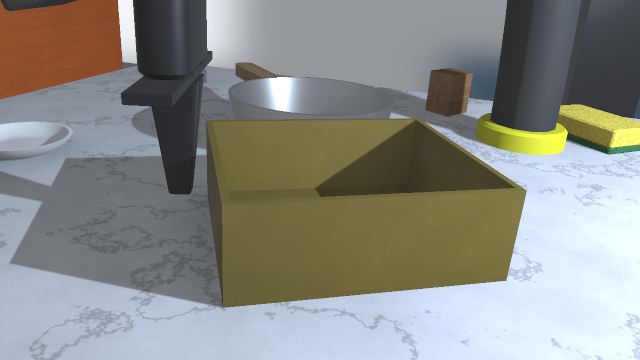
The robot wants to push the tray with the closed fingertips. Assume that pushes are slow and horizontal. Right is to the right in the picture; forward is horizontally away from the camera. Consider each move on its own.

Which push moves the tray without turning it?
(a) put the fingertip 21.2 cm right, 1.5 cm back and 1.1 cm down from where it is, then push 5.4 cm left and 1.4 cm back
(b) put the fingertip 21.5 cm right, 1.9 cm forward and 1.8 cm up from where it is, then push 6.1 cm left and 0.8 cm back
(b)
